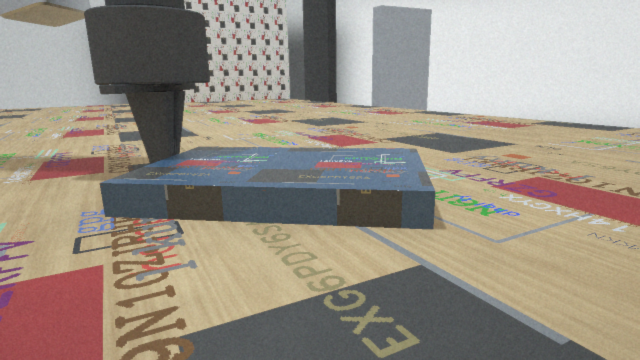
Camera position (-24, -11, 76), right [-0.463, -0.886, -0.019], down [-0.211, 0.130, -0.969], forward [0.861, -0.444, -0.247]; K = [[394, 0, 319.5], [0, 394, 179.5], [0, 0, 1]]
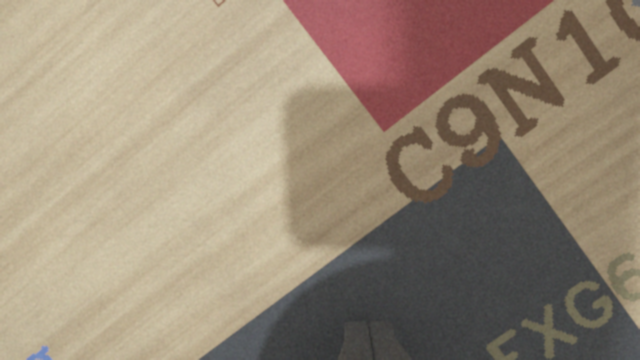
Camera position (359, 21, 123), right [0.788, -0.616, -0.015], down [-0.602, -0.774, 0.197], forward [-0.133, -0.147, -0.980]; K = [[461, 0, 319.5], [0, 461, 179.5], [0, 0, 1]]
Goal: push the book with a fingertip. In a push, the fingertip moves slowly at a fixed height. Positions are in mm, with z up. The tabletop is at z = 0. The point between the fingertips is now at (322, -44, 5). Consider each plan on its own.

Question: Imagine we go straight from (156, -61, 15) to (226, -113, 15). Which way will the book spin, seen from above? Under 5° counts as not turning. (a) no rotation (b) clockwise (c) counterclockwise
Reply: a

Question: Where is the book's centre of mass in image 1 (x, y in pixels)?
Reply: (285, 177)

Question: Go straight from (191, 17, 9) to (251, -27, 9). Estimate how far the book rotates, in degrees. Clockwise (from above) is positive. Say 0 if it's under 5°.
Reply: 16

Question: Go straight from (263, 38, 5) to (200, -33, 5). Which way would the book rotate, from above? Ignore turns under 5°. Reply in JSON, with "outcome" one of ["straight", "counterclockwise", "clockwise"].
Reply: {"outcome": "counterclockwise"}

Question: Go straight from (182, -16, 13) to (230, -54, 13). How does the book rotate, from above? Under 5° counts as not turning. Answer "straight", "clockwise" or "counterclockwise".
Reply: clockwise

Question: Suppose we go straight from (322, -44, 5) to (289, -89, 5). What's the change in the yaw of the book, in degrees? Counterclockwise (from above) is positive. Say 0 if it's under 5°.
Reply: -9

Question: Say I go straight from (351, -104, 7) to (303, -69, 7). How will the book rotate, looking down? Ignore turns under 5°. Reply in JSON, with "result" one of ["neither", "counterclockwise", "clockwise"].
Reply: {"result": "counterclockwise"}

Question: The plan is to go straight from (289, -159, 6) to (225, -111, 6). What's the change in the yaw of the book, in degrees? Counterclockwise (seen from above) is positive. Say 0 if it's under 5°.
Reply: 0

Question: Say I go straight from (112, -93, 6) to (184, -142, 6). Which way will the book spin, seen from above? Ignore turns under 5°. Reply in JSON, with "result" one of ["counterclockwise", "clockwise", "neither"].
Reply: {"result": "counterclockwise"}

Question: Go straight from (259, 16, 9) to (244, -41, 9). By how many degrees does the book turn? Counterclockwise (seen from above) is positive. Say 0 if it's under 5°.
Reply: 0

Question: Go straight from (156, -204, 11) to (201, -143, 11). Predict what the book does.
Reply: It slides along with almost no turn.
